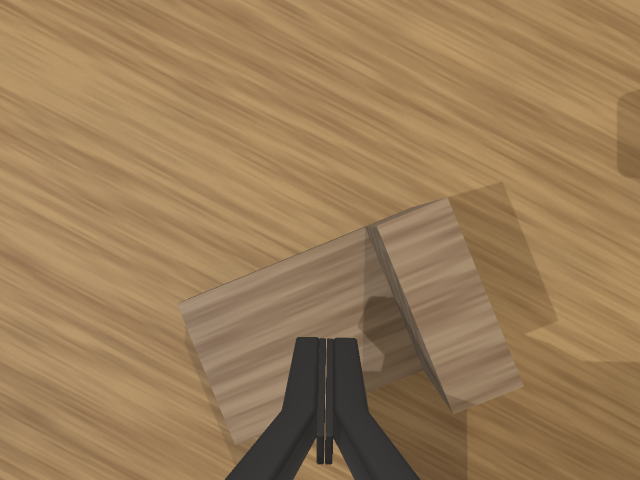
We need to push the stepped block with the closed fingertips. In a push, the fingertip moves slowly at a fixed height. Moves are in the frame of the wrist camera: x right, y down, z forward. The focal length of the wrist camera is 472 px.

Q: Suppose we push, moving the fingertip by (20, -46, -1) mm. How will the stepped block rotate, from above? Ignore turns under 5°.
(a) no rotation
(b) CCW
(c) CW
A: c
